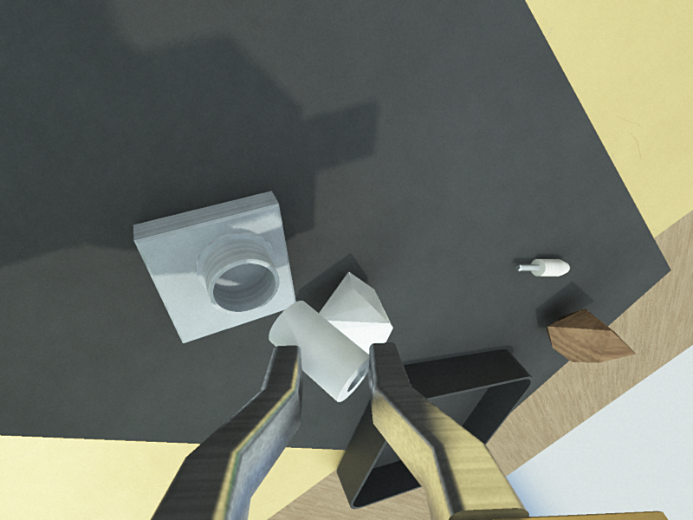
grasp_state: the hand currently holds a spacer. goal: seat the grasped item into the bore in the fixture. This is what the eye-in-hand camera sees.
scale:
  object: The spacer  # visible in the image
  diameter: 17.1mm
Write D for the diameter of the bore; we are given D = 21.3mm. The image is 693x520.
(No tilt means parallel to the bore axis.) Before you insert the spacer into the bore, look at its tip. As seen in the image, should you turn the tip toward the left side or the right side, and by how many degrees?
The right side, 24.7 degrees
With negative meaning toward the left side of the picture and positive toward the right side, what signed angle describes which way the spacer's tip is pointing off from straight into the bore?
-24.7°
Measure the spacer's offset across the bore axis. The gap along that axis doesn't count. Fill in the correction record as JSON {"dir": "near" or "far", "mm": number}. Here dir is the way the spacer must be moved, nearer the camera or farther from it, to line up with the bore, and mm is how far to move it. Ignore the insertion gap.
{"dir": "near", "mm": 7}
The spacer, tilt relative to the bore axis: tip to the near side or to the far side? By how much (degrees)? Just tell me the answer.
Near side, 16.2 degrees
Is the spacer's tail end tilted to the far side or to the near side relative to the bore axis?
Far side
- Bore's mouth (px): (245, 288)
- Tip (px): (287, 321)
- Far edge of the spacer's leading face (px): (288, 333)
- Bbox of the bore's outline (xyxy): [213, 263, 275, 311]
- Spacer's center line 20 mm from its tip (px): (332, 359)
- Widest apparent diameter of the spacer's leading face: 52 px
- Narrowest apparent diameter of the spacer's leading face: 19 px
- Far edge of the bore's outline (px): (253, 308)
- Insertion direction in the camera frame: [-0.39, -0.58, 0.71]
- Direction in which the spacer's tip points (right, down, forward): [-0.76, -0.55, 0.36]
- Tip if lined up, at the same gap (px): (255, 318)
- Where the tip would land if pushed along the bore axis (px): (275, 292)
